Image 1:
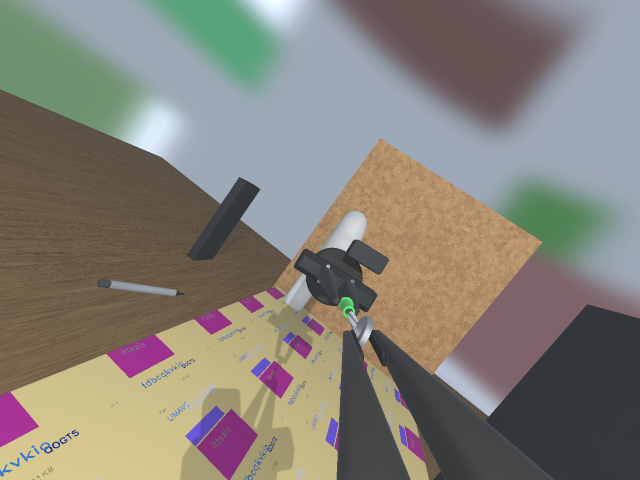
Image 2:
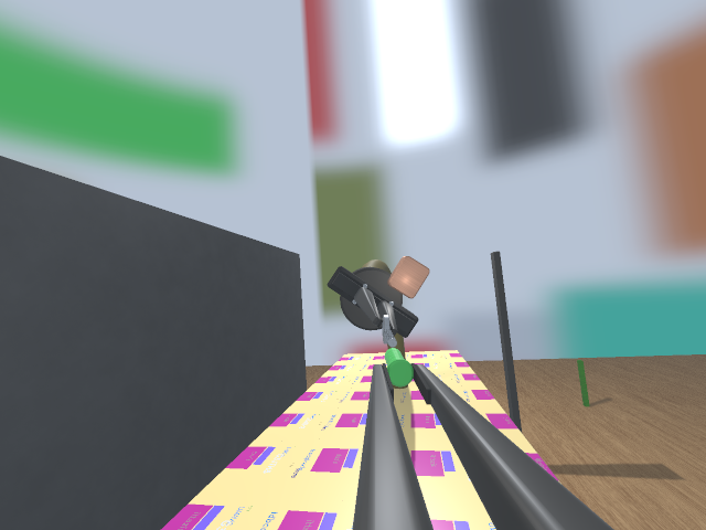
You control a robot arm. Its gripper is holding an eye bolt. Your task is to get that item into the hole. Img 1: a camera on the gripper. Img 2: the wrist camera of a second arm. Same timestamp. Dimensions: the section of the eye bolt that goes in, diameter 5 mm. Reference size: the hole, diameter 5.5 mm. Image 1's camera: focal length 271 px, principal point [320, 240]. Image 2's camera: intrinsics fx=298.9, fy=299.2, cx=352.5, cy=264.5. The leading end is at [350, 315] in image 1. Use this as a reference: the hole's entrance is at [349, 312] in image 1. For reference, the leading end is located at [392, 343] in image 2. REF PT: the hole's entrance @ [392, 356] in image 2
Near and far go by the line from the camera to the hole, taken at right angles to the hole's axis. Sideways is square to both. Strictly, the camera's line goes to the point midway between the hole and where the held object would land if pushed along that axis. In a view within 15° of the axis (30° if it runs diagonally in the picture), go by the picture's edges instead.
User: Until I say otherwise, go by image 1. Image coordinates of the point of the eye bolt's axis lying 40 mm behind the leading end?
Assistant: [361, 338]
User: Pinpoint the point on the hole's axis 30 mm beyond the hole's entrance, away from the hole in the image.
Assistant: [355, 326]
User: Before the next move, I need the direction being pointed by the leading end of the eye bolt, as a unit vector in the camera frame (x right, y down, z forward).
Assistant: [-0.01, 0.01, 1.00]
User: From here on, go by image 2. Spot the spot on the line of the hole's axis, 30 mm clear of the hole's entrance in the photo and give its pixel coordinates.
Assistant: [386, 340]
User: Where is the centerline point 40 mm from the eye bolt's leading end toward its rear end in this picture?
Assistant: [384, 327]
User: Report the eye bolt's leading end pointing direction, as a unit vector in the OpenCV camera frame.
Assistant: [0.00, 0.01, -1.00]
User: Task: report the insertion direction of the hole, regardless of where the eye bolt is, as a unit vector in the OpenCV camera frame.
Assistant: [0.00, 0.00, -1.00]
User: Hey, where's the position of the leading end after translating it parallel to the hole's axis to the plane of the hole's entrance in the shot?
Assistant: [397, 352]
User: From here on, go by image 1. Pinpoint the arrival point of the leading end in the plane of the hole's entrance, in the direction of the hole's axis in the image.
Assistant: [347, 308]
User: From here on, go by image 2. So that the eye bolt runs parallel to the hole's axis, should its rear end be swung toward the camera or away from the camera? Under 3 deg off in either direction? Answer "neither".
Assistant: neither
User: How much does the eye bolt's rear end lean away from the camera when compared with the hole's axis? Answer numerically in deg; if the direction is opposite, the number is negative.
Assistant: 0
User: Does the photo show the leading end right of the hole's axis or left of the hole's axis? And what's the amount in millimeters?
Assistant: Right, 2.8 mm
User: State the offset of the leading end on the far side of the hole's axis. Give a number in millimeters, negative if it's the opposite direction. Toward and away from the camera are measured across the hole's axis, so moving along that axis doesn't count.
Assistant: -0.9
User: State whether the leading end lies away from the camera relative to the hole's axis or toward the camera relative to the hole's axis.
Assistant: Toward
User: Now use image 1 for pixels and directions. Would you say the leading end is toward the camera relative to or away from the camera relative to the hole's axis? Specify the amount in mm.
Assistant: Toward, 2.9 mm
